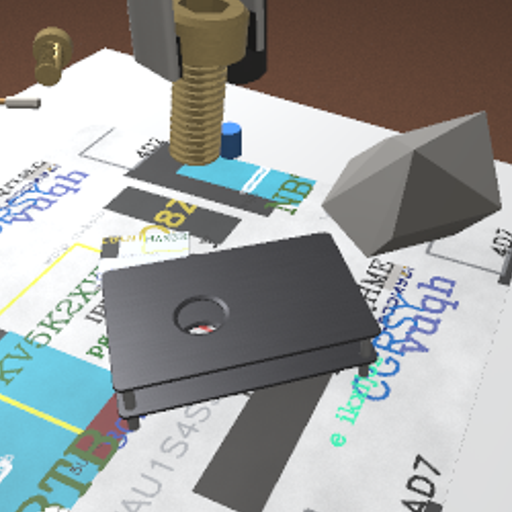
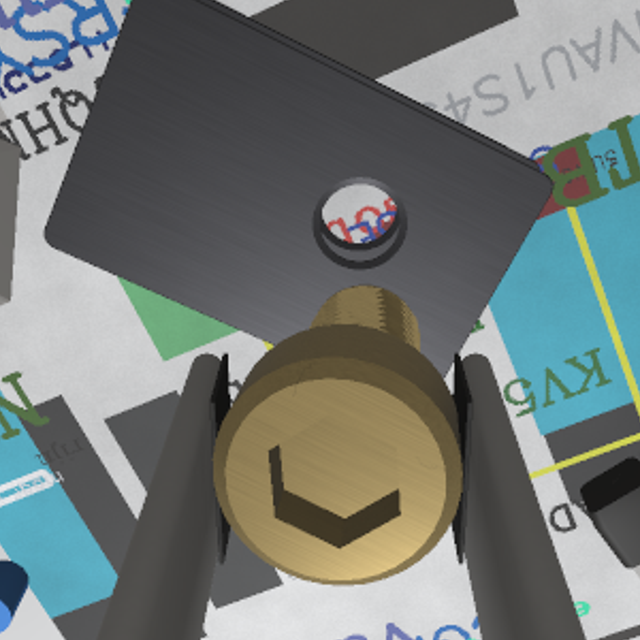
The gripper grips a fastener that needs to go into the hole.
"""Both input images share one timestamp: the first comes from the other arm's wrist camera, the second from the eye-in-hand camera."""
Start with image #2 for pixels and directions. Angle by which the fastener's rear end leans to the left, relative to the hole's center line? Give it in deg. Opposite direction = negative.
+5
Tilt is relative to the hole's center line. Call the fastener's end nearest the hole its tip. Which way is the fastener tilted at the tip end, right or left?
Right
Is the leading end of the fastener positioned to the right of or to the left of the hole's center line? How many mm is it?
Left, 0.5 mm
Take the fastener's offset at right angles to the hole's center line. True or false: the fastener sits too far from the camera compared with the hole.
False
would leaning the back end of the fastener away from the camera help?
yes
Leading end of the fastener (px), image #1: (194, 152)
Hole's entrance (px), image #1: (201, 314)
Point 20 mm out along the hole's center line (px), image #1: (198, 282)
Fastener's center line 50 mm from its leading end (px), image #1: (202, 31)
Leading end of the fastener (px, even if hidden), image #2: (365, 335)
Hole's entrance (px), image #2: (360, 224)
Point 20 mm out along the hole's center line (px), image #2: (361, 246)
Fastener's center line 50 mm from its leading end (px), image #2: (341, 449)
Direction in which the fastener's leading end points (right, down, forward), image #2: [0.09, -0.30, 0.95]
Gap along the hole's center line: 89.0 mm
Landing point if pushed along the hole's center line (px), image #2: (356, 208)
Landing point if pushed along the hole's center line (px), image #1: (208, 318)
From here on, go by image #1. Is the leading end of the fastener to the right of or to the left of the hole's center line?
Right
